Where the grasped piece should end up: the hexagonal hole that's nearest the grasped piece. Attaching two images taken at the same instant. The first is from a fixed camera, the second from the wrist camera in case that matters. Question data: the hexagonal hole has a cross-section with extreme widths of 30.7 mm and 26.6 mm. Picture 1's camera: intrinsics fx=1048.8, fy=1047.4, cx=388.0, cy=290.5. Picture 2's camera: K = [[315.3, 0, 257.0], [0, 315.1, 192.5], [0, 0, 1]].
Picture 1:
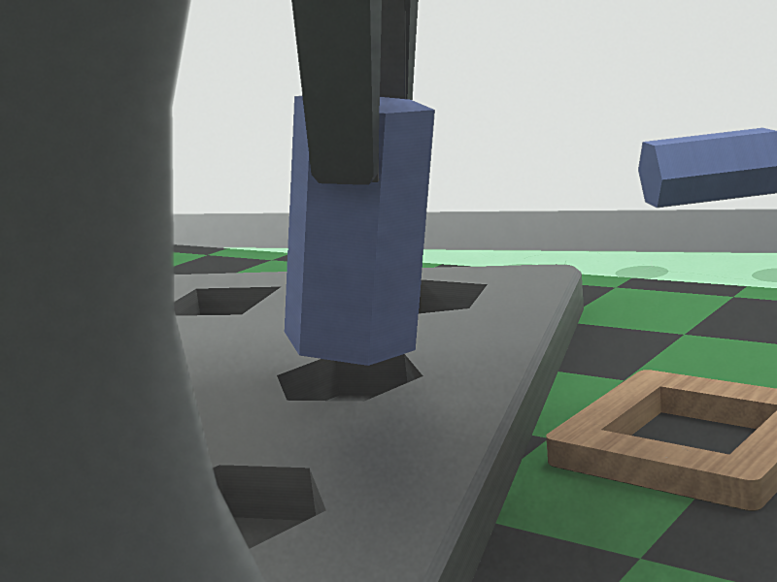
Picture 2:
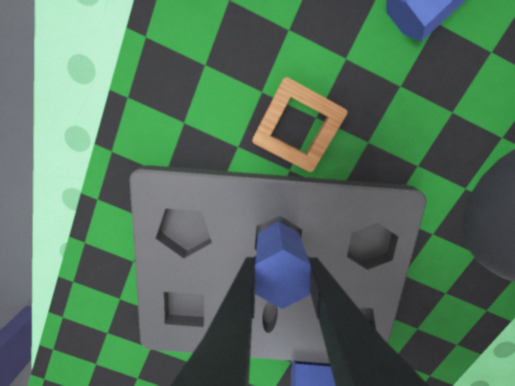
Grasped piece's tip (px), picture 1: (349, 340)
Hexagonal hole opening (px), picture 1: (348, 375)
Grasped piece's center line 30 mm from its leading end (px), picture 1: (358, 190)
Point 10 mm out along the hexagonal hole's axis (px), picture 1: (342, 327)
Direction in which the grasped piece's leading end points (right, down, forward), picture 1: [-0.07, 0.95, 0.29]
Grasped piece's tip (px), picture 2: (278, 244)
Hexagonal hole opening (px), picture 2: (278, 239)
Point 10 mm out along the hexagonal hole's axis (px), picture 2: (278, 248)
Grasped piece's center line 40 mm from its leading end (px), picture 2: (281, 273)
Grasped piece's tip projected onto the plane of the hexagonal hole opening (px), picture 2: (277, 238)
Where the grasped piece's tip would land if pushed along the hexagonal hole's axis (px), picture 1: (353, 375)
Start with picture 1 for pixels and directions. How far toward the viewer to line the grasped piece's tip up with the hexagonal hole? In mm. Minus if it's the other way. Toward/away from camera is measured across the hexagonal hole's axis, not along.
-0.1
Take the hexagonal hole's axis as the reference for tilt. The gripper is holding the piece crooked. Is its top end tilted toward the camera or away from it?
toward
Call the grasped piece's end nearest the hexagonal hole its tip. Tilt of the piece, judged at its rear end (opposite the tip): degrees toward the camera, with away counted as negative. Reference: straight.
3°
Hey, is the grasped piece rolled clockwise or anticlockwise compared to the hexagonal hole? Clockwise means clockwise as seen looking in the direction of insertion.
Anticlockwise
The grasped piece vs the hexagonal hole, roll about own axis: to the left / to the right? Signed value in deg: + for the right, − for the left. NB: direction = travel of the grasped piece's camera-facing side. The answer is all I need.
5
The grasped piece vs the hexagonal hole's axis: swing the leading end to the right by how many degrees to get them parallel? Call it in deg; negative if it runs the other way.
10
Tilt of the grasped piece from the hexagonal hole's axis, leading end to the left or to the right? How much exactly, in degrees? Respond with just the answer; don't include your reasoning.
Left, 10°
